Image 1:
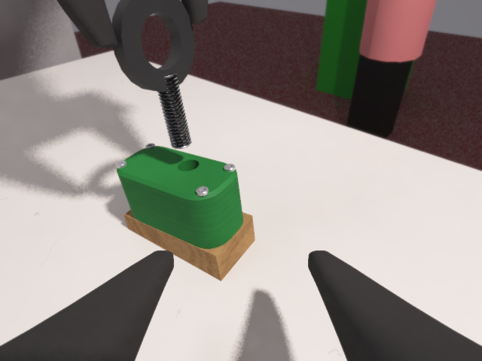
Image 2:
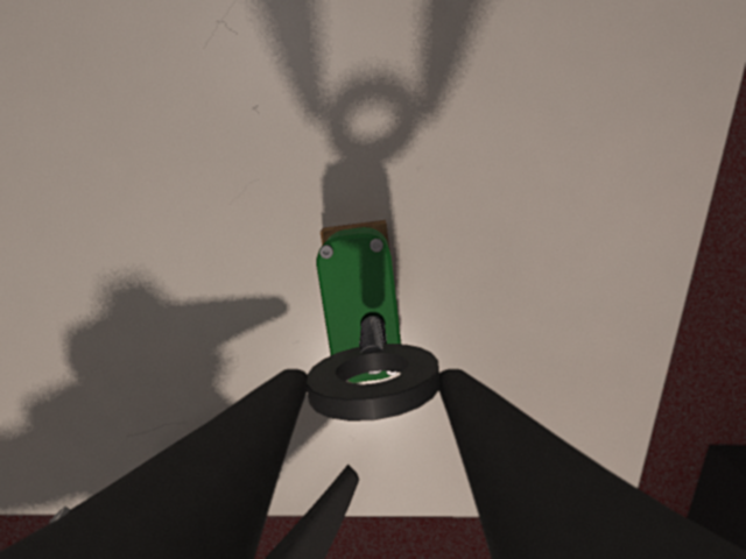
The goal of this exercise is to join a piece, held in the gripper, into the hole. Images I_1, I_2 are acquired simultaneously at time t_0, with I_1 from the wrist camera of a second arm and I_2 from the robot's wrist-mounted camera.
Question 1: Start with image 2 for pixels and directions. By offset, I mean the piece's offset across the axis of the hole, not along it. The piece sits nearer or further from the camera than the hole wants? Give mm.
Nearer, 2 mm.
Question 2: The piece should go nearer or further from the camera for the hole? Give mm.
Further, 2 mm.
